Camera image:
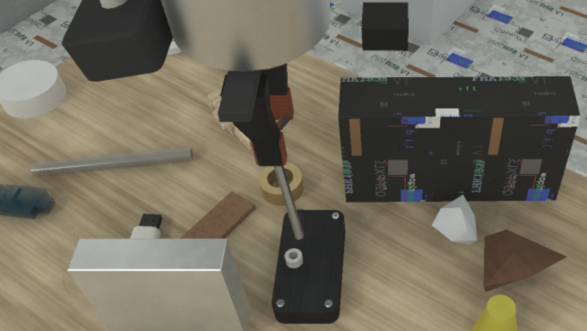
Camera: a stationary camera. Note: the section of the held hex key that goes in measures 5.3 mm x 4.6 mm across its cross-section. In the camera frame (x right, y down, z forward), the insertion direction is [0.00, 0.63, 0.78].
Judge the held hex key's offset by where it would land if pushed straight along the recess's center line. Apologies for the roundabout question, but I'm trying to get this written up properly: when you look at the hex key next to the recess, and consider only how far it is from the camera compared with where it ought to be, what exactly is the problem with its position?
It's too far from the camera

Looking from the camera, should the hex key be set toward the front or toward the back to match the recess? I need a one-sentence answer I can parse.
It should be set toward the front.

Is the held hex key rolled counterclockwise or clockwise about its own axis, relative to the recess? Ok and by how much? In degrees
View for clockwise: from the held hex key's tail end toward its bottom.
Hard to tell from this view: somewhere between 34° clockwise and 1° clockwise. I'd look again from closer, or from another side.

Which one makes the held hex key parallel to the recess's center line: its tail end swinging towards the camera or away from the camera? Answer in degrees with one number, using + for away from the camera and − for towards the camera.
-22

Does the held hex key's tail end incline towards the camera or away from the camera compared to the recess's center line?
away

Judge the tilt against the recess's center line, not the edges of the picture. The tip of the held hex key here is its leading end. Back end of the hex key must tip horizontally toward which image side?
Right

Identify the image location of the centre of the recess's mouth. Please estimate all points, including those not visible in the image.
[293, 255]

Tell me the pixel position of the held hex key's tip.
[299, 237]

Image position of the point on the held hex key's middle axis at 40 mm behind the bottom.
[282, 179]

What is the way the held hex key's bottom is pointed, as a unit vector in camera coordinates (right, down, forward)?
[0.17, 0.85, 0.51]

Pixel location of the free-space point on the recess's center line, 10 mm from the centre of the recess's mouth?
[291, 245]

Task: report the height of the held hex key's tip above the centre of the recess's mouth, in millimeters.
12 mm

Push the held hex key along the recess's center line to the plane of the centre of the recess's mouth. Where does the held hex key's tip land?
[302, 248]

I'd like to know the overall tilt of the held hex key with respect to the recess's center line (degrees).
22°
